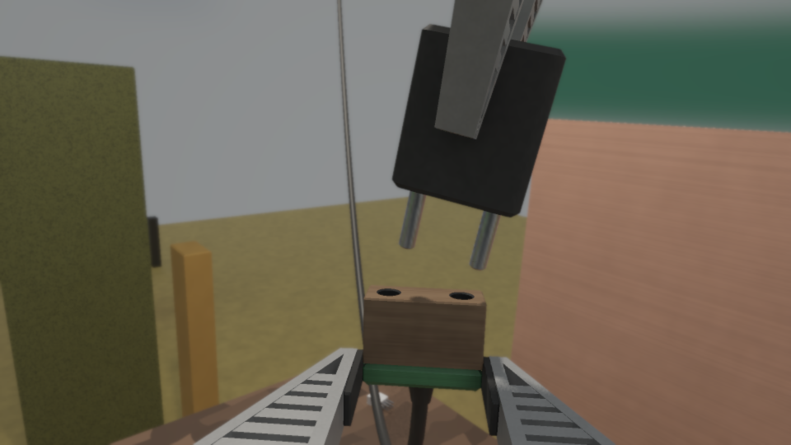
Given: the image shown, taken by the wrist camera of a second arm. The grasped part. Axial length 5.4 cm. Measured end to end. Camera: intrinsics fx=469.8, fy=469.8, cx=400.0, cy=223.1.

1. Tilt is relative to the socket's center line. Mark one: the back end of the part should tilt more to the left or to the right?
left
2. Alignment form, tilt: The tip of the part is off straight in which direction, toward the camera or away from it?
The tip is off straight by 9° away from the camera.
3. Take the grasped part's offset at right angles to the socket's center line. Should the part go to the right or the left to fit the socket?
It should go to the left.
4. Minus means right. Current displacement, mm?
-3.7 mm
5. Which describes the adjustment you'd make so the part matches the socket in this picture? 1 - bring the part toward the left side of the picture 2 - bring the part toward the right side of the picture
1
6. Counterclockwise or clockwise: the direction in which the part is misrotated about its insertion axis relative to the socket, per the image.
clockwise
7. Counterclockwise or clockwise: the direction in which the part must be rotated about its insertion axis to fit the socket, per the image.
counterclockwise
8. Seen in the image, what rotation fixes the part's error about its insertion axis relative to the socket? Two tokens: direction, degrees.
anticlockwise 11
